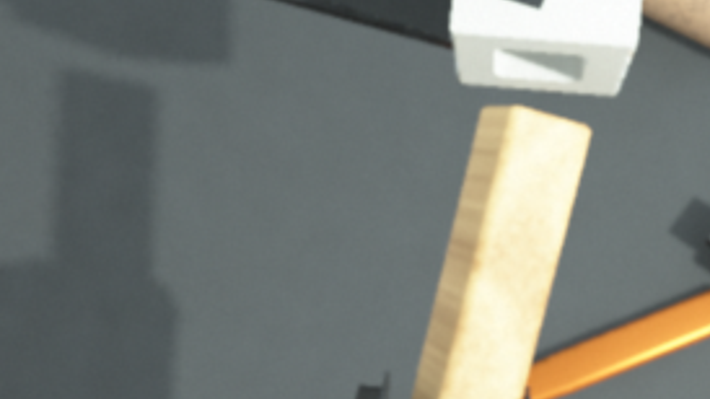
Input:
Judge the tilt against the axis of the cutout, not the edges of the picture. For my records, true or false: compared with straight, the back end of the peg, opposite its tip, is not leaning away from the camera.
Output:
False

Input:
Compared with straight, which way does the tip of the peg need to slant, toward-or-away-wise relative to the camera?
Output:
Away from the camera

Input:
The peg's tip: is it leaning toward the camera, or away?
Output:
toward

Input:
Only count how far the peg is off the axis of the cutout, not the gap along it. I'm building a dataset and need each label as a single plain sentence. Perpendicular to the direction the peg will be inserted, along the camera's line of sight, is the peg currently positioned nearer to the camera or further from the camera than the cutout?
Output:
It is positioned nearer to the camera.

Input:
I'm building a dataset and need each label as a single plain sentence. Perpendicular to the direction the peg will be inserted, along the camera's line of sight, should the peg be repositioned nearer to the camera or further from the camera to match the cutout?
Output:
It should be repositioned further from the camera.

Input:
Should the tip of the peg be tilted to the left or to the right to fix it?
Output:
The tip should be tilted to the left.

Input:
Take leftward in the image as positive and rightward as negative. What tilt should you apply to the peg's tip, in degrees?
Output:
9°

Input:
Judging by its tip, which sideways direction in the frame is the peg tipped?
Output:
Right
